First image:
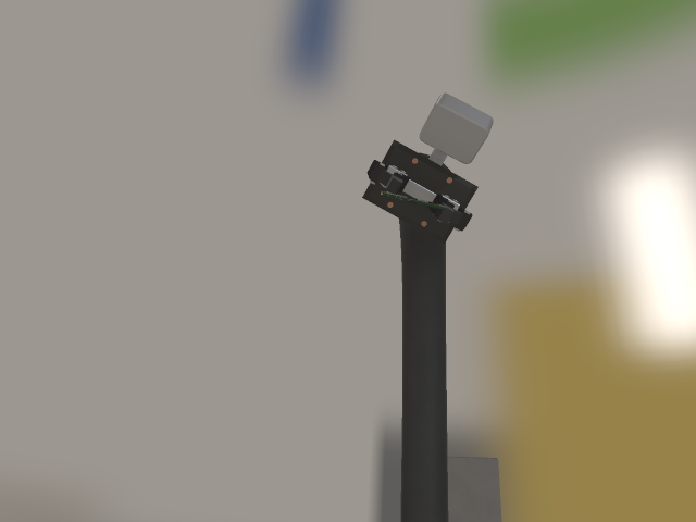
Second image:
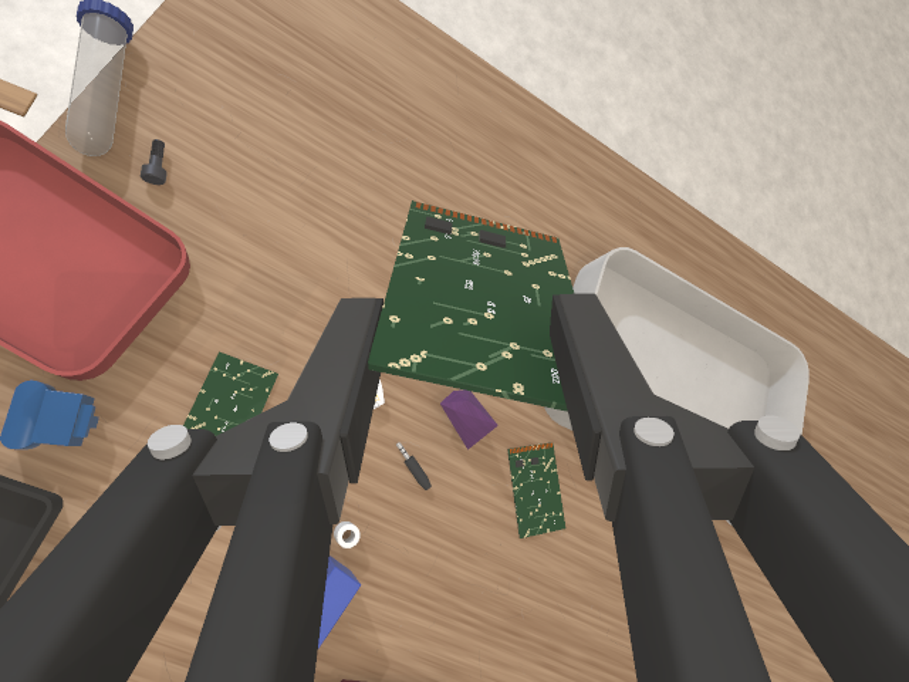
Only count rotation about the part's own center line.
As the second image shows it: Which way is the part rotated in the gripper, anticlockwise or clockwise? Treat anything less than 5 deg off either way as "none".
clockwise
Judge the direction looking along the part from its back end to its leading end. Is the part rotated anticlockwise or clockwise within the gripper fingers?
clockwise
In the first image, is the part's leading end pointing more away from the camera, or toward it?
toward
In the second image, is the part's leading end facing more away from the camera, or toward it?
away
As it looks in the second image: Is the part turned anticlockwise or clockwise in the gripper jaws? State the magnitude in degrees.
15.8 deg clockwise
